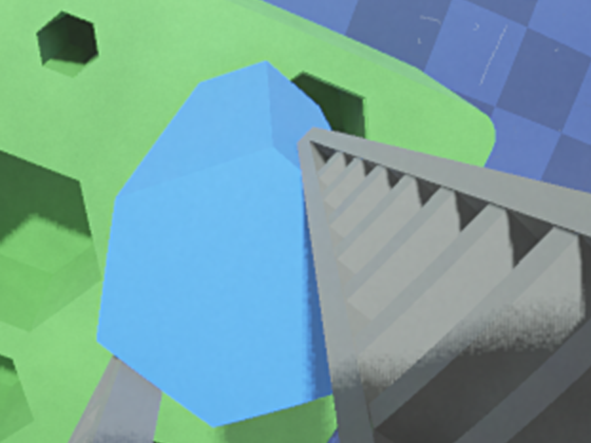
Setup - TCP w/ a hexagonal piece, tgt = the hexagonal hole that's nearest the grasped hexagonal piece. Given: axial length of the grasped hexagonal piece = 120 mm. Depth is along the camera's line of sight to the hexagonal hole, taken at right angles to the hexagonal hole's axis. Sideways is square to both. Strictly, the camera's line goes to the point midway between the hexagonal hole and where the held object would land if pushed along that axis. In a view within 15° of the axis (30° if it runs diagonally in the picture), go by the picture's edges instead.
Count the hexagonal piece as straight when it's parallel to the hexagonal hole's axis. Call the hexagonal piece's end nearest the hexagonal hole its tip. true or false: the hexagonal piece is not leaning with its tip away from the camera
false
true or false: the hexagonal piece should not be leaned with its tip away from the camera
true
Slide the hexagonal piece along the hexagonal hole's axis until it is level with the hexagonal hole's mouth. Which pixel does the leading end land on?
(250, 121)
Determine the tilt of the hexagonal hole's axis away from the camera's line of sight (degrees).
19°
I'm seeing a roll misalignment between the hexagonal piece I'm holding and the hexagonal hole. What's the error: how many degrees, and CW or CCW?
18° CW
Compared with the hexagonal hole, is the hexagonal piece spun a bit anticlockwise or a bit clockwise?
clockwise
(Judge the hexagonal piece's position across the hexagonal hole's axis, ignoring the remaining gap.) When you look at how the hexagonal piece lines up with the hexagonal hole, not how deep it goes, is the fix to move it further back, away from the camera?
Yes
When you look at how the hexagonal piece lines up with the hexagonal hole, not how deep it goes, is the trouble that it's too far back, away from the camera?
No
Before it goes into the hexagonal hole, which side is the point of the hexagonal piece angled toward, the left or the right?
It's angled toward the right.
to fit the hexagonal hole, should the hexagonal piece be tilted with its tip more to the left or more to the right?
left
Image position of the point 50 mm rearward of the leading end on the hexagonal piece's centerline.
(249, 169)
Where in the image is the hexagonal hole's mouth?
(309, 139)
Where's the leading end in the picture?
(252, 128)
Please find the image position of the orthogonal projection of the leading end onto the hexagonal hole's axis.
(313, 147)
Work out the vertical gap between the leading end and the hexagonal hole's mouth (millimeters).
8 mm
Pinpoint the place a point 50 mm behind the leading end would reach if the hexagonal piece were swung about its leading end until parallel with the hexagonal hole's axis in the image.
(266, 188)
